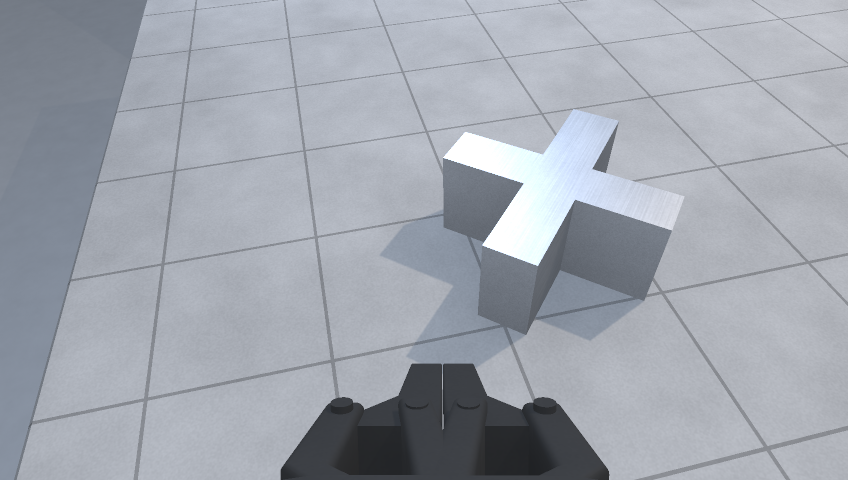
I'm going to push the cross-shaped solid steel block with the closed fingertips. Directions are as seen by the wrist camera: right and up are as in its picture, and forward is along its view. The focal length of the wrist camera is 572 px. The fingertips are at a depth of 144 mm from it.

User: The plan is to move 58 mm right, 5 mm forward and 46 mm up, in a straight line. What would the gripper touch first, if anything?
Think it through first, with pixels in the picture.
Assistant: Path of the gripper's tip: (442, 398) to (663, 216)
Height above the table: 18 mm to 45 mm
Nothing is in the way.
Answer: Nothing

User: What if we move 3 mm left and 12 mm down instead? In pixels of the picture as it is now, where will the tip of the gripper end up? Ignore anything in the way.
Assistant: (432, 445)
